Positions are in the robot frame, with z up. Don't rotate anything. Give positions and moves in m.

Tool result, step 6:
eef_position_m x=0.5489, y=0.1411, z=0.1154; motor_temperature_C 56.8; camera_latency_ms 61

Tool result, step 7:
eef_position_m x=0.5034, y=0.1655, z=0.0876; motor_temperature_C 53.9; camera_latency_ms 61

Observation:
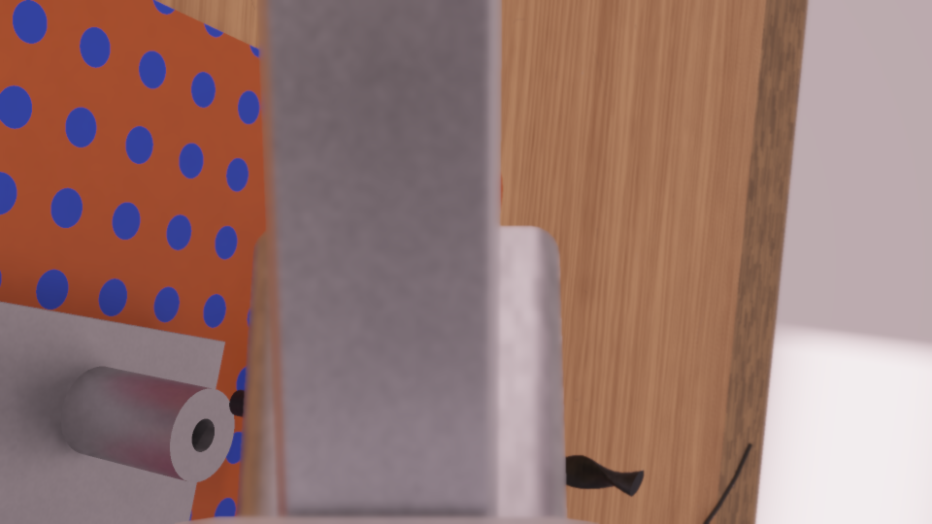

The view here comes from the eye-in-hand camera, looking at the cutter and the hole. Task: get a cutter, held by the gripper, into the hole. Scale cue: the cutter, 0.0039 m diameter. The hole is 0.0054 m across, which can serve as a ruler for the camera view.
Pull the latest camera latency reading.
61 ms
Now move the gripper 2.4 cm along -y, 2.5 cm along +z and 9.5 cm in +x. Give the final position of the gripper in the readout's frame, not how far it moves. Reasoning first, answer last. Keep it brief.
Now at x=0.5034, y=0.1655, z=0.0876
Move by x=0.0950, y=-0.0240, z=0.0250
x: 0.5034 + 0.0950 = 0.5984
y: 0.1655 - 0.0240 = 0.1415
z: 0.0876 + 0.0250 = 0.1126
Answer: x=0.5984, y=0.1415, z=0.1126
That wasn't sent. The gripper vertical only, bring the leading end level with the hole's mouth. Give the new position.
x=0.5034, y=0.1655, z=0.0757
